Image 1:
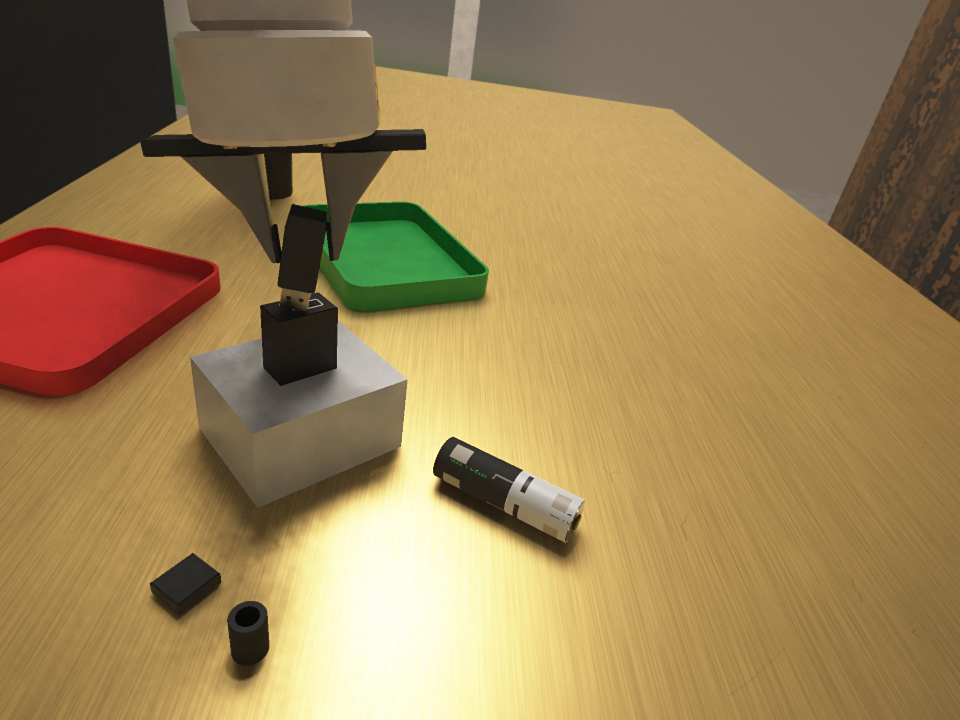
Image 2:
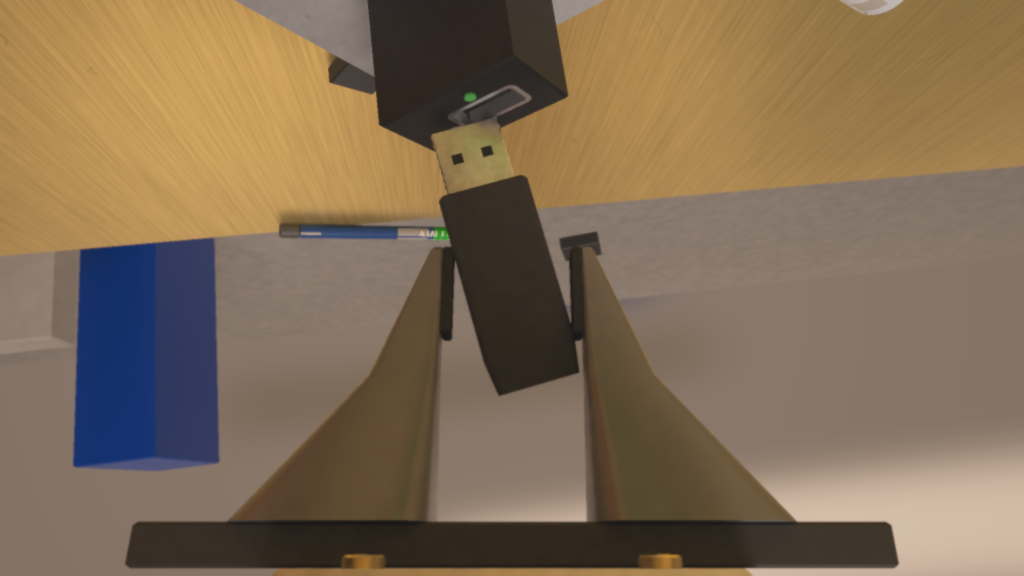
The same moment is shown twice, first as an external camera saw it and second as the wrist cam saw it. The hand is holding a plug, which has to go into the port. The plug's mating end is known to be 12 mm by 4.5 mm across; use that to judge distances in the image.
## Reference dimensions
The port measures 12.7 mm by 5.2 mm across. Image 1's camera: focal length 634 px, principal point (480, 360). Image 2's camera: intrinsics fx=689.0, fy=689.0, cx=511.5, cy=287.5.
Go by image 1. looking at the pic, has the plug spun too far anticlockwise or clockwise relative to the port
clockwise
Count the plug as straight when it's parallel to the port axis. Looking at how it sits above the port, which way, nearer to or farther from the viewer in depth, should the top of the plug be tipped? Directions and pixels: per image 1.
Away from the viewer
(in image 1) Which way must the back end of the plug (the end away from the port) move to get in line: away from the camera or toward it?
Away from the camera
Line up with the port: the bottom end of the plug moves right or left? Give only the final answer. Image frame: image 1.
right
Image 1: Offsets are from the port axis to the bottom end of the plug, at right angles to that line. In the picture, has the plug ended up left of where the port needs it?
Yes
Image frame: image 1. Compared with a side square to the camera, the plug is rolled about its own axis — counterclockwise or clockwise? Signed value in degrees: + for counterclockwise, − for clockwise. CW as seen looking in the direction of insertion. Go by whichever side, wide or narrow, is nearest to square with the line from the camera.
-2.5
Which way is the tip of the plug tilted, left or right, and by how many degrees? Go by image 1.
Left, 7.6 degrees
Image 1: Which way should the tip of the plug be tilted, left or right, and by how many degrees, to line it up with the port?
Right, 7.6 degrees
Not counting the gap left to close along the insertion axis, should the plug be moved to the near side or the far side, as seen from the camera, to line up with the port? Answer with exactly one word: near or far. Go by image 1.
far
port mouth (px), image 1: (306, 305)
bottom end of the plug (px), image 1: (294, 306)
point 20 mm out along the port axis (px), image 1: (305, 264)
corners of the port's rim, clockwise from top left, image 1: (290, 305), (316, 299), (321, 304), (295, 310)
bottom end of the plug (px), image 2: (464, 129)
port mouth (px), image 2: (489, 107)
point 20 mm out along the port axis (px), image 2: (504, 215)
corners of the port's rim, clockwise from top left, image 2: (451, 116), (510, 87), (527, 98), (469, 126)
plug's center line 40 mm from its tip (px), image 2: (527, 346)
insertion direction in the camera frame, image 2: [-0.13, -0.96, 0.26]
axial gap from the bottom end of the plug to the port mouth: 1.3 mm
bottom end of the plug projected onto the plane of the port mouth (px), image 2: (463, 122)
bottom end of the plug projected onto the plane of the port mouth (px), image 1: (294, 309)
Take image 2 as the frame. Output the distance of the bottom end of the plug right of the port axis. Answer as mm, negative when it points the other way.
-4.8
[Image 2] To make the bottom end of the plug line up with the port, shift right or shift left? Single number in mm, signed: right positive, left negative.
4.8
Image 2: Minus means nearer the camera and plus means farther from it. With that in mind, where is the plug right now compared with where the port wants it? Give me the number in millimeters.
+4.1 mm
